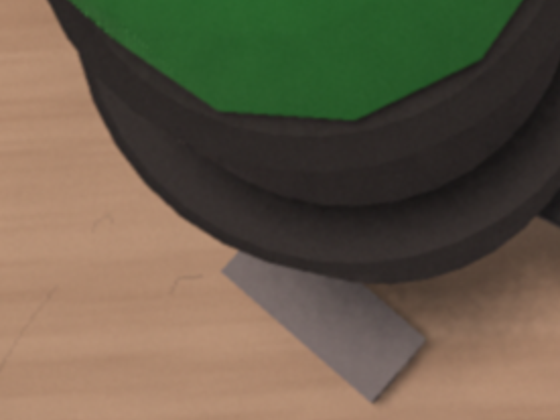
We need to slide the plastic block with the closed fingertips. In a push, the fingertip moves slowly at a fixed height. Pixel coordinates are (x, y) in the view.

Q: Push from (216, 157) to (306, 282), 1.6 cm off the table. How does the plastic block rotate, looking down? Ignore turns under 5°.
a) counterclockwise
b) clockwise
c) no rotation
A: c
